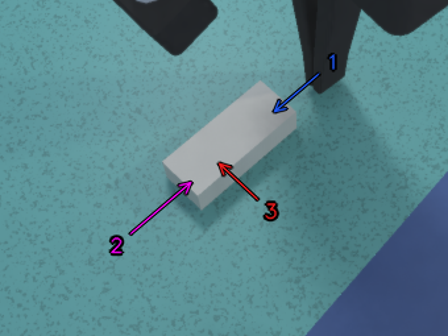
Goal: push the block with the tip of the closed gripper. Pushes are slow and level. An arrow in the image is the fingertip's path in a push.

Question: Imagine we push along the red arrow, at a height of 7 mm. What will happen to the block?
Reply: It slides, and turns clockwise by about 20° (seen from above).
